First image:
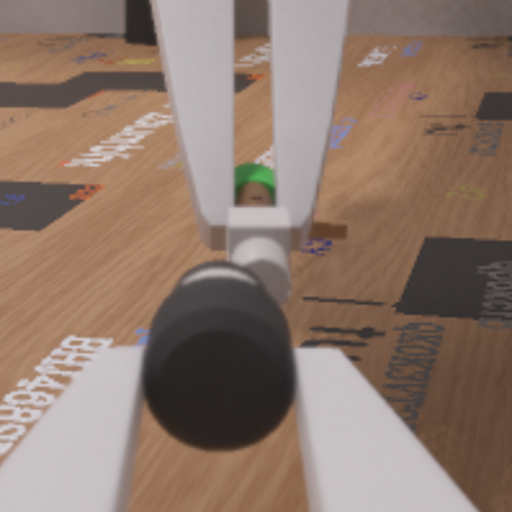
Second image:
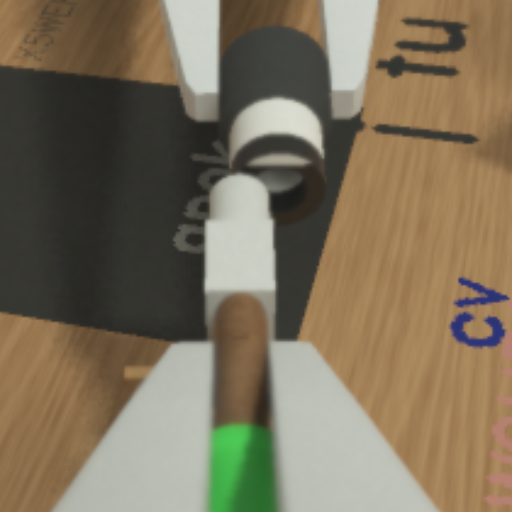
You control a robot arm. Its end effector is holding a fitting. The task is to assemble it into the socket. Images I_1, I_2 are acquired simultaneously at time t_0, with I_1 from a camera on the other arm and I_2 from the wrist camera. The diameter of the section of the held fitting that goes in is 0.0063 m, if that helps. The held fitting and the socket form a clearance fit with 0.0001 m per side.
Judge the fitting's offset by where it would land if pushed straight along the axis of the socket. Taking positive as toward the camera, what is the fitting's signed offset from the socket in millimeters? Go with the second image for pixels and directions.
+2 mm
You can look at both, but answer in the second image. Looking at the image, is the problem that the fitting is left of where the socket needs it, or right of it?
It's left of it.
